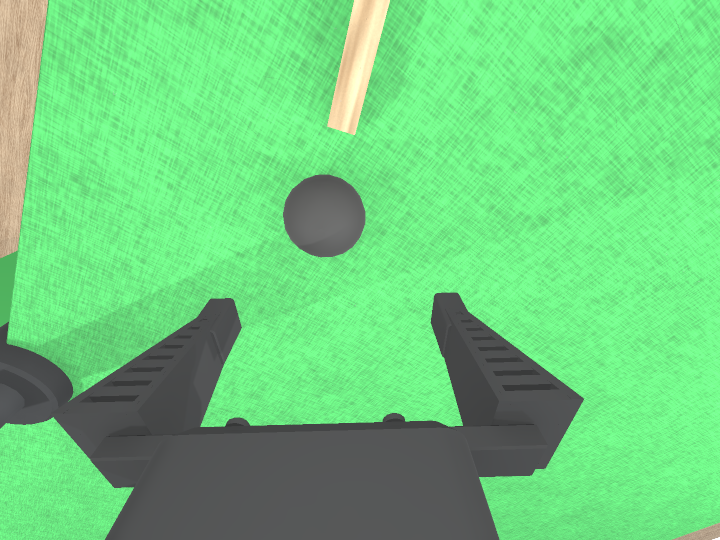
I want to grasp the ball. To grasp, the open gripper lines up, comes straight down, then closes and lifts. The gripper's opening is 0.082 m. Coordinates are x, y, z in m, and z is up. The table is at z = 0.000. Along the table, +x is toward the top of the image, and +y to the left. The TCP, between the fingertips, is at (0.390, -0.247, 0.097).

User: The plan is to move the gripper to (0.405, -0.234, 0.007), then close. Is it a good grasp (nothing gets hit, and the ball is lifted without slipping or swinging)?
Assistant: Yes.

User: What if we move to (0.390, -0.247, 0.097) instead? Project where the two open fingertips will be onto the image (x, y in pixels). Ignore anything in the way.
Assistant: (238, 313) and (432, 308)

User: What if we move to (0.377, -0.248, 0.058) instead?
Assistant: (268, 287) and (414, 284)

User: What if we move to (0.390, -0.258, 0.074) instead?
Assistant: (277, 283) and (444, 279)

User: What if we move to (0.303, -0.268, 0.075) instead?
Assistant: (311, 400) and (440, 396)

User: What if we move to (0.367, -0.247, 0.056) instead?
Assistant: (270, 299) and (411, 296)

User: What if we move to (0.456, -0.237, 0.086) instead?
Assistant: (181, 140) and (420, 135)

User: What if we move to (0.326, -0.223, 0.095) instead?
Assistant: (220, 406) and (373, 402)

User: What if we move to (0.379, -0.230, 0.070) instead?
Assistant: (227, 297) and (385, 293)
